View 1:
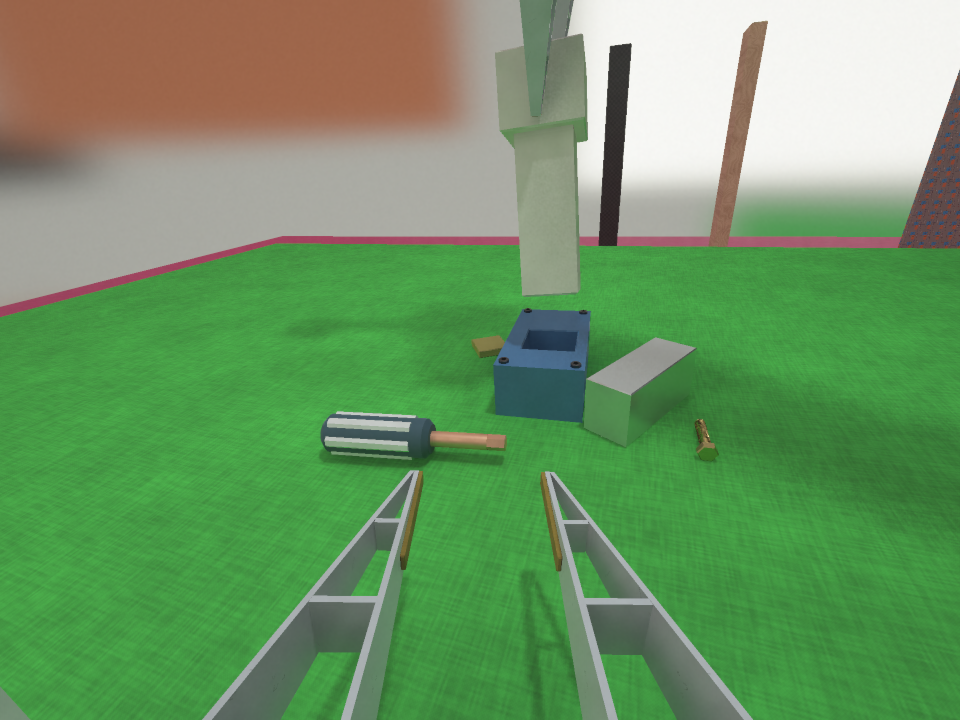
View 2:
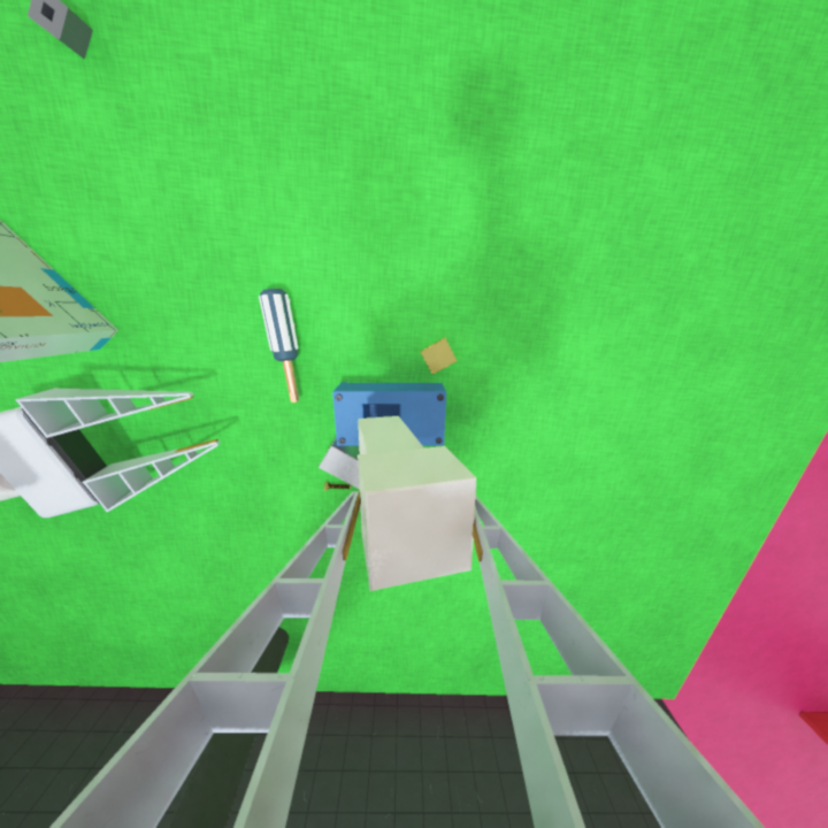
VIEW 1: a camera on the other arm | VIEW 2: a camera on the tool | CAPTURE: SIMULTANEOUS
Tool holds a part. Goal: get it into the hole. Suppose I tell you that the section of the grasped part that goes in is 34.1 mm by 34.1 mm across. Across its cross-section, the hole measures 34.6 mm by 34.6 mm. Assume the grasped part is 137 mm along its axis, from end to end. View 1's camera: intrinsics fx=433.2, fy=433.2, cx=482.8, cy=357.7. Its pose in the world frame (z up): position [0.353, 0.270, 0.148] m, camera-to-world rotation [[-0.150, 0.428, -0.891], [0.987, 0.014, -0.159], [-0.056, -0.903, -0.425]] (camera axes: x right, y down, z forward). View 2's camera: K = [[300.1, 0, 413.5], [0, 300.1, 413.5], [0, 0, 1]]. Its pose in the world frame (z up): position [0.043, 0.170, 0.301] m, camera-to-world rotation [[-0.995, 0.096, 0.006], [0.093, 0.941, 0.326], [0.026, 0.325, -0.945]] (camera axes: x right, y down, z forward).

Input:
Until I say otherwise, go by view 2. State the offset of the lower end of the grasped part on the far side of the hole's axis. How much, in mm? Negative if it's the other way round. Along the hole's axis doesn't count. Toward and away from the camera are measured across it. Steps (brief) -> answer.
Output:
View 2: tip at (379, 436), hole at (381, 421)
View 1: tip at (552, 293), hole at (550, 339)
Let g be the gap along the axis, d the offset away from view 2's camera, and s the offset to the right in view 2
s ≈ 0.2 mm
In view 2 it looks 12.5 mm out along the axis: 0.36 g + 0.93 d = 12.5
In view 1 it looks 29.7 mm out along the axis: 0.92 g - 0.13 d + 0.37 s = 29.7
Solving: g = 32.3 mm, d = 0.9 mm
Answer: 0.9
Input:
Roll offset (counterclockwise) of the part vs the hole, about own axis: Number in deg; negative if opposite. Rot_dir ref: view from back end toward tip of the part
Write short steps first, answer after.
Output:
Across its tip, its midline runs from (360, 437) to (397, 434)
Matched to the hole, that would run from (360, 437) to (397, 434)
So it's rolled about 0°
Answer: 0
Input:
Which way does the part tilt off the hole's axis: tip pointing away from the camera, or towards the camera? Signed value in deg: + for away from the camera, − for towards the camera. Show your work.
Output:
Tip at (379, 436)
50 mm back along its center line: (389, 458)
If it were straight, that would be at (373, 464)
The difference has a component of 7.9 px towards the camera
At about 1.28 px/mm, that's 7.9 / 1.28 = 6.2 mm
Its back end leans asin(6.2 / 50) = 7° that way, so its tip points away from the camera
Answer: 7
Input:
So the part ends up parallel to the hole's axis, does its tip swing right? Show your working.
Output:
Tip at (379, 436)
50 mm back along its center line: (389, 458)
If it were straight, that would be at (373, 464)
The difference has a component of 14.5 px right
At about 1.43 px/mm, that's 14.5 / 1.43 = 10.1 mm
Its back end leans asin(10.1 / 50) = 12° that way, so its tip points left
Answer: yes
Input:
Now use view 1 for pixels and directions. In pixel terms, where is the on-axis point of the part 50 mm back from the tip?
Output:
(549, 214)
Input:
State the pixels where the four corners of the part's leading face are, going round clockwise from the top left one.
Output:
(524, 297), (532, 293), (578, 290), (575, 294)
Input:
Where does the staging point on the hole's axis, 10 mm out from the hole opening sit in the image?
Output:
(550, 325)
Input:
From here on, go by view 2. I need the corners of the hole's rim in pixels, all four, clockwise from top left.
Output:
(362, 404), (399, 404), (400, 438), (364, 438)
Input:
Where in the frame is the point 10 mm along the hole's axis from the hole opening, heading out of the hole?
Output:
(380, 425)
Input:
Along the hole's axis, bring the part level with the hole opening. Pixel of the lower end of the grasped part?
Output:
(381, 423)
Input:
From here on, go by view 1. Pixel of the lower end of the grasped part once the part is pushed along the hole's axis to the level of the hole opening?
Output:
(552, 339)
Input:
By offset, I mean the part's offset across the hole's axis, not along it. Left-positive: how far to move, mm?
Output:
1.0 mm
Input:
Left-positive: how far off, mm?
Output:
-1.0 mm
